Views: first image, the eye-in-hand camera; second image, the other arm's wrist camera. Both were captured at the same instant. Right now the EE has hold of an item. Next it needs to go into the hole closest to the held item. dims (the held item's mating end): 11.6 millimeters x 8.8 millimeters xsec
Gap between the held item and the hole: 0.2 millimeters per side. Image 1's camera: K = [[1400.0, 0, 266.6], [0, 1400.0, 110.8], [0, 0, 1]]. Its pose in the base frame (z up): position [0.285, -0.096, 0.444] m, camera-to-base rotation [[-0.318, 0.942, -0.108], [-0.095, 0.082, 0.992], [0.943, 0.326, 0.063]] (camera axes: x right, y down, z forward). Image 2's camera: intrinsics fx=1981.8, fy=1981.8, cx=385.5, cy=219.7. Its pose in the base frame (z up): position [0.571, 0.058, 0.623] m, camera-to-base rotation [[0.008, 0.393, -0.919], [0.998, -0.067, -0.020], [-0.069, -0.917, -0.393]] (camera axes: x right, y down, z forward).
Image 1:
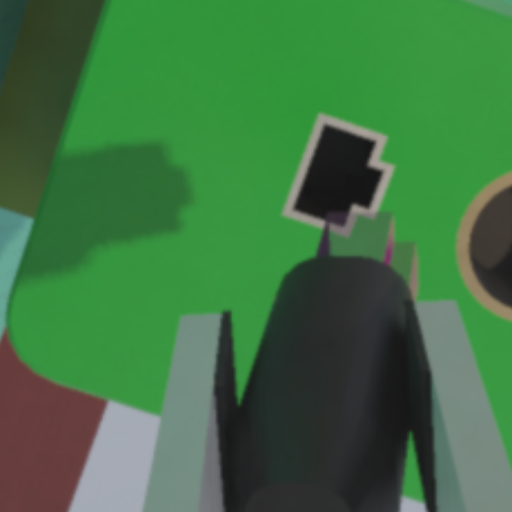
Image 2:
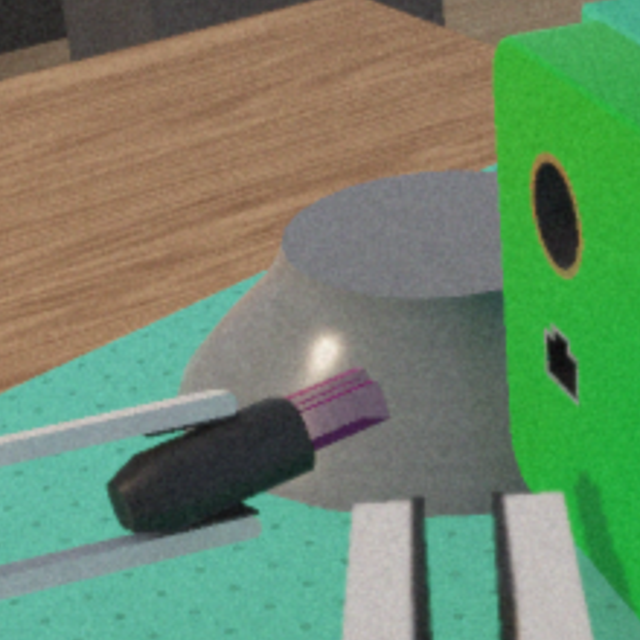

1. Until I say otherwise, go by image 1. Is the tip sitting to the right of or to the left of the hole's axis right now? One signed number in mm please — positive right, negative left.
1.9

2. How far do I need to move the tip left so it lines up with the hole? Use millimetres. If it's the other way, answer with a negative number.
1.9

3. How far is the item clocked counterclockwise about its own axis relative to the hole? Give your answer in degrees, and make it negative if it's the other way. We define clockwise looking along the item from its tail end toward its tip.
23

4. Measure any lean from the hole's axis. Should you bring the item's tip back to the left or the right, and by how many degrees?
The left, 10°

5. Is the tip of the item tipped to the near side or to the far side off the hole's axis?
Near side

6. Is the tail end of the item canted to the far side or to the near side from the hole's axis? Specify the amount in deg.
Far side, 6°
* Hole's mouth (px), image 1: [334, 175]
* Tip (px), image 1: [363, 262]
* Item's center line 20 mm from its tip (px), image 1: [341, 362]
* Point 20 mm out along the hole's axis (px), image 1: [340, 224]
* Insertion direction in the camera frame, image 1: [0.01, -0.23, 0.97]
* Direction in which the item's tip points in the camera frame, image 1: [0.16, -0.35, 0.92]
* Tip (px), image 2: [371, 398]
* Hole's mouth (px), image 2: [561, 366]
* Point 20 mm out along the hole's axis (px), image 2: [452, 391]
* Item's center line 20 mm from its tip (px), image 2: [265, 444]
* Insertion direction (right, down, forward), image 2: [0.94, -0.19, 0.28]
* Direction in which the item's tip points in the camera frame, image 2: [0.86, -0.34, 0.39]
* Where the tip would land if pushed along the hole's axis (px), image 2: [559, 355]
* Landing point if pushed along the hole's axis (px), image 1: [349, 173]

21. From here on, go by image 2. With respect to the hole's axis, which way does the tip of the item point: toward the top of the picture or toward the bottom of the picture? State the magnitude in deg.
Up, 10°
